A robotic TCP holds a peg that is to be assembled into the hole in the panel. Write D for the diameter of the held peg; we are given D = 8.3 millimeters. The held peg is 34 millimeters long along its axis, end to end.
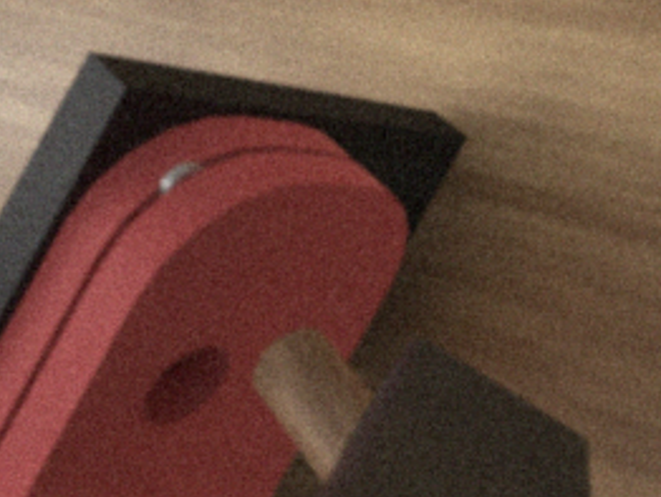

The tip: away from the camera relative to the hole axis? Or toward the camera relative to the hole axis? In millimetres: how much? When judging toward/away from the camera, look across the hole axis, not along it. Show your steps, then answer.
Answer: Tip at (284, 354), hole at (188, 385)
Gap along the axis ≈ 10.2 mm
Pushed straight in, it lands at (233, 298)
Its miss has a component of 36.6 px toward the camera
Scale that way ≈ 5.0 px/mm
Offset = 36.6 / 5.0 = 7.3 mm
Answer: Toward, 7.3 mm
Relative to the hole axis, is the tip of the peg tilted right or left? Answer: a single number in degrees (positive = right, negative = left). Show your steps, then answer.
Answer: Tip at (284, 354)
10 mm back along its center line: (332, 416)
If it were straight, that would be at (339, 414)
The difference has a component of 6.1 px left
At about 10.87 px/mm, that's 6.1 / 10.87 = 0.6 mm
Its back end leans asin(0.6 / 10) = 3° that way, so its tip points right
Answer: +3
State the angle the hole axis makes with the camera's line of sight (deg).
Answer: 56 deg
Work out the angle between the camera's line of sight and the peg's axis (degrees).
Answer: 54 deg
